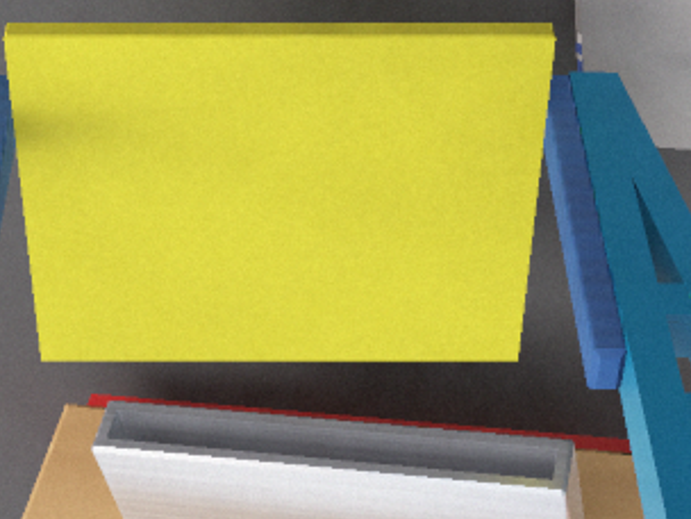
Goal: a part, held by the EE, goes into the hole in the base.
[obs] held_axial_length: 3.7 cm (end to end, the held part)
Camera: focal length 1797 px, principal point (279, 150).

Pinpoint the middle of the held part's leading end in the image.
(279, 354)
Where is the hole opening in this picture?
(324, 443)
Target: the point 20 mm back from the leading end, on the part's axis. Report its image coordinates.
(279, 189)
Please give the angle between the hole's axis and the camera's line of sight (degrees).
36.7
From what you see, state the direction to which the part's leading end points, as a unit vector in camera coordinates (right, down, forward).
[0.00, 0.78, 0.63]
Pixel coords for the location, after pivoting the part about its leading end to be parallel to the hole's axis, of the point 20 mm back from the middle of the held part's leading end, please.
(234, 210)
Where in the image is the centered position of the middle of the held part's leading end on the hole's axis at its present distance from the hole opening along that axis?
(296, 350)
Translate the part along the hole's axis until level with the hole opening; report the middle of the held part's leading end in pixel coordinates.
(308, 446)
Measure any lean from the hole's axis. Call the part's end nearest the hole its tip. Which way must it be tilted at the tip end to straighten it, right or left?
right
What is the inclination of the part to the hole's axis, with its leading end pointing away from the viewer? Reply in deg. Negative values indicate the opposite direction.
-3.7
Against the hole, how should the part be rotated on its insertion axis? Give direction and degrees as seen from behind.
Clockwise 14.5°
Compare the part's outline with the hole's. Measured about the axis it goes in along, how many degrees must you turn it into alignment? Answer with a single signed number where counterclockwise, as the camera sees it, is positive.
-14.5 degrees
